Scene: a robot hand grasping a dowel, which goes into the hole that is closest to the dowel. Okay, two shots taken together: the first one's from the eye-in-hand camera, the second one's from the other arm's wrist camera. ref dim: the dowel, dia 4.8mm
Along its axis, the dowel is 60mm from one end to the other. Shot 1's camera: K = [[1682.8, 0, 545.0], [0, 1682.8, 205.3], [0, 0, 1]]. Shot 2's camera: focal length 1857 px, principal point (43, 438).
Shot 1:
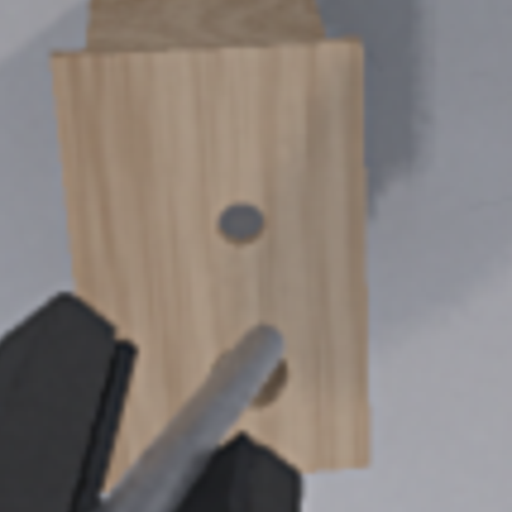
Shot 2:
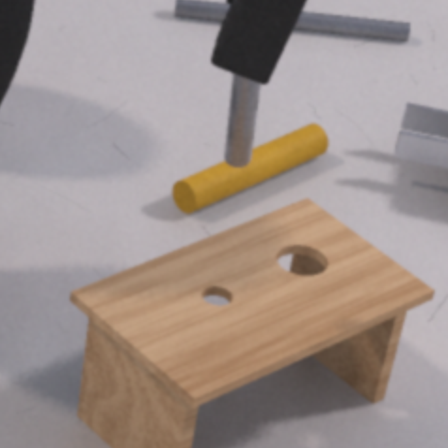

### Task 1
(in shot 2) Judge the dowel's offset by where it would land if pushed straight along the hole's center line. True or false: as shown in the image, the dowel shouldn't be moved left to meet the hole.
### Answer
True
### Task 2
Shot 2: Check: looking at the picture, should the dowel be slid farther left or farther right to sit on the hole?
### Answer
Farther right
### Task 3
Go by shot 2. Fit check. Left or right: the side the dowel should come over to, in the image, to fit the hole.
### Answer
Right
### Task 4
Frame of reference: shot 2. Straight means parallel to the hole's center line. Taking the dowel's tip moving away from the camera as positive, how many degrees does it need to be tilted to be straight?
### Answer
-21.3°
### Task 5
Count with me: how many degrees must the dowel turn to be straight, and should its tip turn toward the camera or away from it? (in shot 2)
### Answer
21.3 degrees, toward the camera.
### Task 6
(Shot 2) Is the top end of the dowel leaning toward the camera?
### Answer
Yes
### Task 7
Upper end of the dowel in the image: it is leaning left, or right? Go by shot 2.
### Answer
left
